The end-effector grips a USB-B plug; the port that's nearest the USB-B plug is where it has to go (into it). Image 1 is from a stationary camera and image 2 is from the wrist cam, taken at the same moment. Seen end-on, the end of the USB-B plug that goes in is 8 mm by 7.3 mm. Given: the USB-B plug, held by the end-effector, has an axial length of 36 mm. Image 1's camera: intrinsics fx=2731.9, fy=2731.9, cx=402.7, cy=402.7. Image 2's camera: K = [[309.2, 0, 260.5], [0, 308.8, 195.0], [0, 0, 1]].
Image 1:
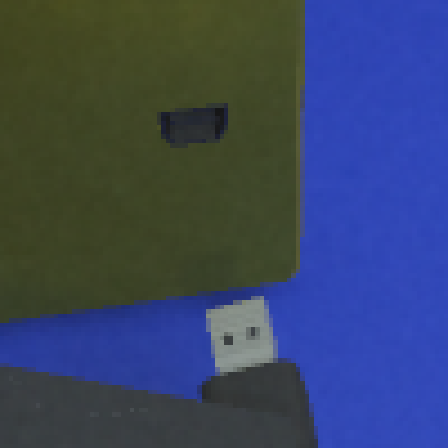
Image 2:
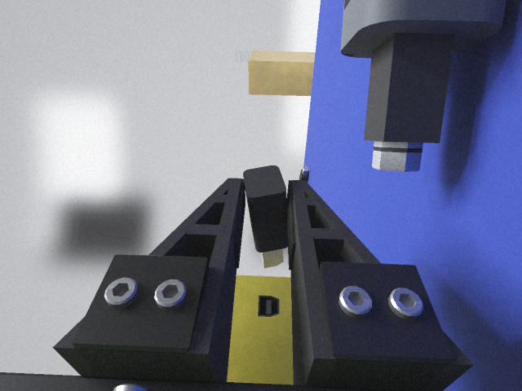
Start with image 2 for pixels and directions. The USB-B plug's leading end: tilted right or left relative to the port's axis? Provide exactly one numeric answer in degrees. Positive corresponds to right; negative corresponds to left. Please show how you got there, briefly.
Leading end at (272, 258)
30 mm back along its center line: (265, 197)
If it were straight, that would be at (276, 196)
The difference has a component of 10.4 px left
At about 3.3 px/mm, that's 10.4 / 3.3 = 3.2 mm
Its back end leans asin(3.2 / 30) = 6° that way, so its leading end points right
So: 6
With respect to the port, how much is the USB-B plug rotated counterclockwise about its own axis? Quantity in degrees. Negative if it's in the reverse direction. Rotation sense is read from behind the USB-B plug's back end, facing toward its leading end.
11
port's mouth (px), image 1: (194, 125)
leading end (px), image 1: (239, 316)
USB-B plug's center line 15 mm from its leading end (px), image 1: (257, 406)
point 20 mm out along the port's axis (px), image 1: (216, 245)
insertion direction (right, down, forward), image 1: [-0.18, -0.88, 0.44]
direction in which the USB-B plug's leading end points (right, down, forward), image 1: [-0.19, -0.82, 0.53]
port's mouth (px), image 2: (268, 305)
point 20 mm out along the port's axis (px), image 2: (270, 279)
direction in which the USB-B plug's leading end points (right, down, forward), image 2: [0.09, 0.75, 0.66]
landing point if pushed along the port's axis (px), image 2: (269, 302)
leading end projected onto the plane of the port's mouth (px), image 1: (205, 125)
